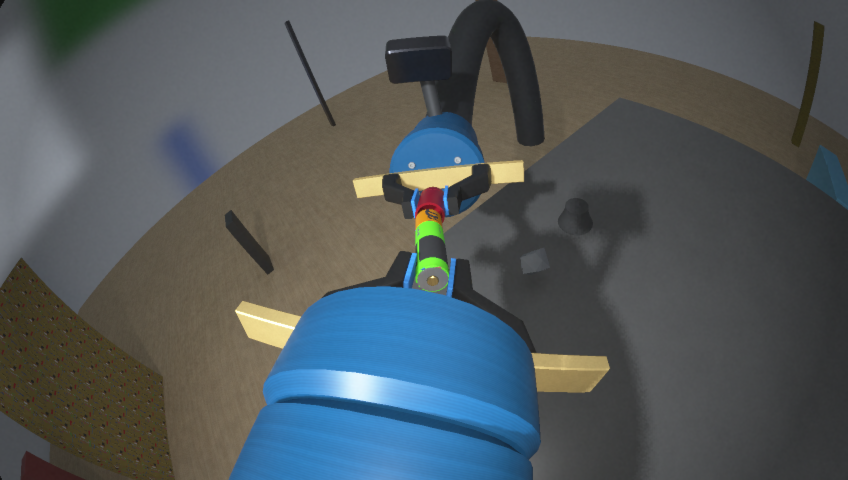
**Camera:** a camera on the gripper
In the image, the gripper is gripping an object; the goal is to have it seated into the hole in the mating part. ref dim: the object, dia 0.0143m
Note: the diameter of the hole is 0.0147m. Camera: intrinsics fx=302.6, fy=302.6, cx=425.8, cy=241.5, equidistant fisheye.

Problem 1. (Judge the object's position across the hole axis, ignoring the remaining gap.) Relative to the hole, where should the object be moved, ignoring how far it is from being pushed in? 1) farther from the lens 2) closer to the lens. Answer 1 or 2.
1

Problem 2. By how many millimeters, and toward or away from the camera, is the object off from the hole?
2.4 mm toward the camera.

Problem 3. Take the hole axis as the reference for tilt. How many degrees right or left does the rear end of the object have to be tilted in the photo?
8° left.

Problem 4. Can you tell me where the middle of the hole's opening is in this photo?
[429, 216]

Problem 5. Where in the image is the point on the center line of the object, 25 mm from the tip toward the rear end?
[430, 245]

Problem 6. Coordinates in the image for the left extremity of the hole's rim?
[417, 213]

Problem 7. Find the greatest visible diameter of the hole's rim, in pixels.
25

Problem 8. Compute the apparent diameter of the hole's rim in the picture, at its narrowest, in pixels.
22

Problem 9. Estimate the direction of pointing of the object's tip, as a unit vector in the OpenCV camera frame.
[-0.03, -0.55, 0.83]

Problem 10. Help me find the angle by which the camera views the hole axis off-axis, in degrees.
29

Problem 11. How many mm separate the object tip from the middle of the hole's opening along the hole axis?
9.5 mm

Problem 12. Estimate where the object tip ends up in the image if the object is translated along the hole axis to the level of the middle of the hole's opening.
[430, 212]

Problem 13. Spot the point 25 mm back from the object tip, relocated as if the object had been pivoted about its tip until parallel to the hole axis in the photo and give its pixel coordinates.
[423, 245]
